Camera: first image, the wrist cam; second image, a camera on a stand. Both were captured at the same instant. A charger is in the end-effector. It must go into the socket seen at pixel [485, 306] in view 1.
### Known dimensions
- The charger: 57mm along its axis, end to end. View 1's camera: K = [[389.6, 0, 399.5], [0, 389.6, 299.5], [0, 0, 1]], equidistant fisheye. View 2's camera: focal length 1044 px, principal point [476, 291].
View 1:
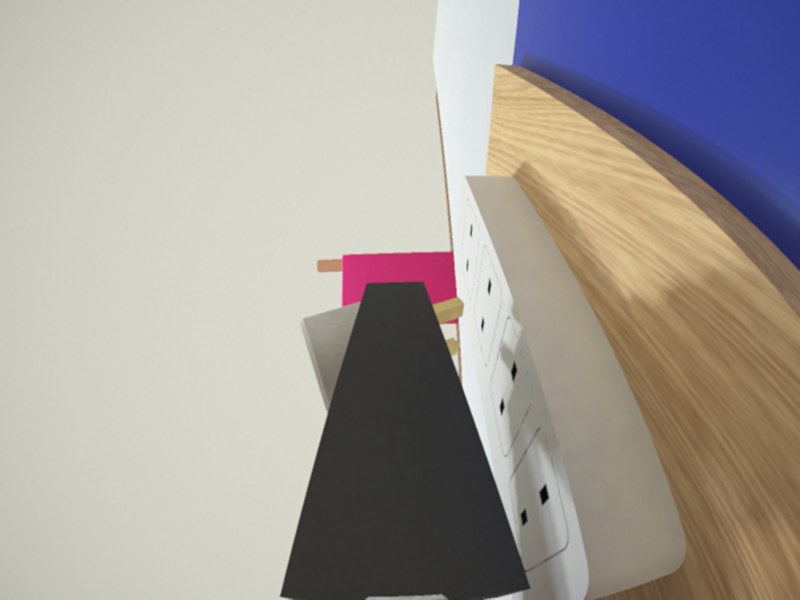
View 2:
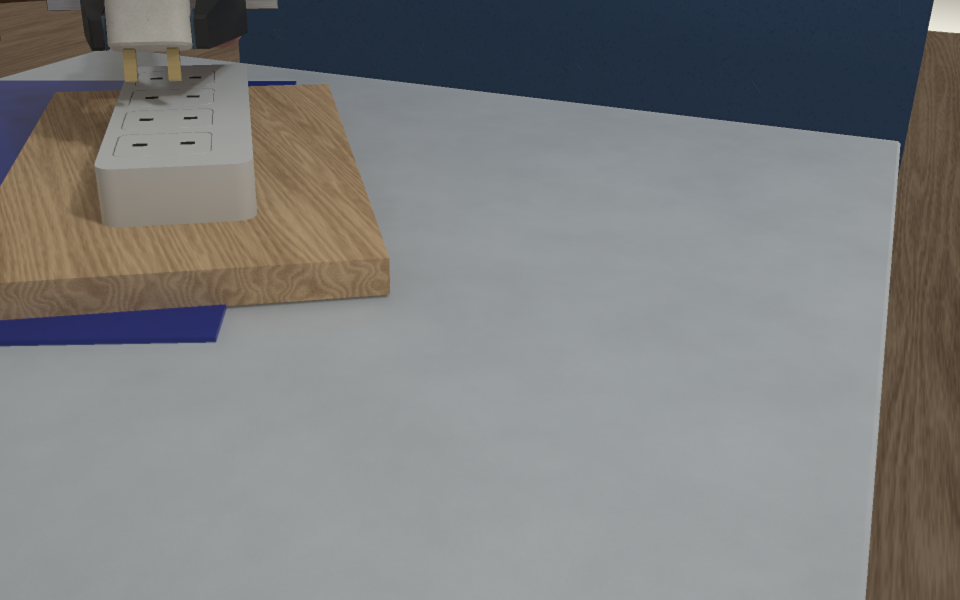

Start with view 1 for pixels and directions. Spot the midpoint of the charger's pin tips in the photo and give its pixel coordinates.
[458, 327]

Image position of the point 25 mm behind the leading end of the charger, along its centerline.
[398, 347]

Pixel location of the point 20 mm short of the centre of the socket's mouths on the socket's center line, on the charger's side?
[440, 308]

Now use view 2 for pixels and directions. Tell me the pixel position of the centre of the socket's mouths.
[168, 118]

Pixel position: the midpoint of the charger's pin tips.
[153, 81]

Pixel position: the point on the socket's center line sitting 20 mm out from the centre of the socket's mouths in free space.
[164, 80]

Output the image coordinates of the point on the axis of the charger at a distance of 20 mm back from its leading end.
[150, 42]

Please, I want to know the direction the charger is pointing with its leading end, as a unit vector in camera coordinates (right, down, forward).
[0.05, 1.00, 0.08]

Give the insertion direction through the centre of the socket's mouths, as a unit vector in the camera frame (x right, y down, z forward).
[-0.02, 0.91, 0.42]

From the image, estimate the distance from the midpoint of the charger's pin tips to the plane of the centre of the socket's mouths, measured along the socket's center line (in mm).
15.2

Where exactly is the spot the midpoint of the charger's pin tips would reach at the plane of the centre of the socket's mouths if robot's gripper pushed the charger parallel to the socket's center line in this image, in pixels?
[156, 109]

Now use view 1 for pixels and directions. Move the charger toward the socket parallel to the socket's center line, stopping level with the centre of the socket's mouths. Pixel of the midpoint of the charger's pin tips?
[497, 325]

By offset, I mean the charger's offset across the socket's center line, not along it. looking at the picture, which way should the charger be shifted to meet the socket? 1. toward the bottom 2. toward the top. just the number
2

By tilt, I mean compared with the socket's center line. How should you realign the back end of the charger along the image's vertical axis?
Tilt it up

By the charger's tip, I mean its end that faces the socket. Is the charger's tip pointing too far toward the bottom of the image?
No

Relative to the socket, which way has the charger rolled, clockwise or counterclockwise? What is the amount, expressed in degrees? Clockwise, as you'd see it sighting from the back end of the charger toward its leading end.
1.7 degrees clockwise

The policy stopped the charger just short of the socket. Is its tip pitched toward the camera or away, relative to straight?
Its tip is pitched away from the camera.

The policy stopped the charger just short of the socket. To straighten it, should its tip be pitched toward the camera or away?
Its tip should be pitched toward the camera.

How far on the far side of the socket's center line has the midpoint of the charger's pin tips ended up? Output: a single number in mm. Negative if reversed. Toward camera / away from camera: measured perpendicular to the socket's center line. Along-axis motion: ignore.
-17.9

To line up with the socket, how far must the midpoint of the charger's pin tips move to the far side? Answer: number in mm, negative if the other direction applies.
17.9

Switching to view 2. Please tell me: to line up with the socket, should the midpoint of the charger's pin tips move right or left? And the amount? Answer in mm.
5.4 mm right

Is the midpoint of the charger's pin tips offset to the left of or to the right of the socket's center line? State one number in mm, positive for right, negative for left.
-5.4
